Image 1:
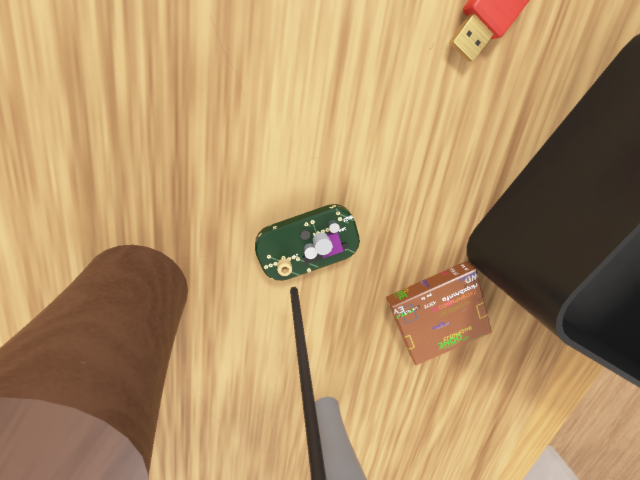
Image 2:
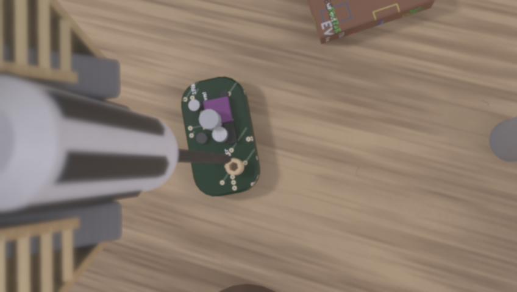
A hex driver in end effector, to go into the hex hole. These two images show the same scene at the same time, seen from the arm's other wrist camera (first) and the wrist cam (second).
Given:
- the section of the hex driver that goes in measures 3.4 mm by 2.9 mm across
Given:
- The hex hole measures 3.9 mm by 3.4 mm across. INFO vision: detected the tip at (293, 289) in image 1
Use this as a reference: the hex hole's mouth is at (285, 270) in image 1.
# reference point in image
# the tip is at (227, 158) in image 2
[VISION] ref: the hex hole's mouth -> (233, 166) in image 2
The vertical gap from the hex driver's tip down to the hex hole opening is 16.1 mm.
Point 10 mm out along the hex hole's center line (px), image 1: (286, 281)
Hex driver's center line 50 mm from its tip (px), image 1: (305, 381)
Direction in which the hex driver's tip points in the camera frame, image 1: [-0.12, -0.41, 0.90]
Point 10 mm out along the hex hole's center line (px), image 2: (228, 166)
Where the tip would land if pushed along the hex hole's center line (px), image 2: (236, 160)
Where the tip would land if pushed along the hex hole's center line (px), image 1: (290, 271)

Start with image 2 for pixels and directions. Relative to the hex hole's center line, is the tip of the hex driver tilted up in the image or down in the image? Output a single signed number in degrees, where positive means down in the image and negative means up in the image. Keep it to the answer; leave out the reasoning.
-1.4

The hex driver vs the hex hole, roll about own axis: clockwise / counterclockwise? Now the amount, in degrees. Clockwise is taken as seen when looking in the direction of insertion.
Hard to tell from this view: somewhere between 28.0° clockwise and 0.0°. I'd look again from closer, or from another side.

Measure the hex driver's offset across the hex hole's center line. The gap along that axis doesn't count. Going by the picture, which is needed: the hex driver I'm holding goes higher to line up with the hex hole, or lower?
lower
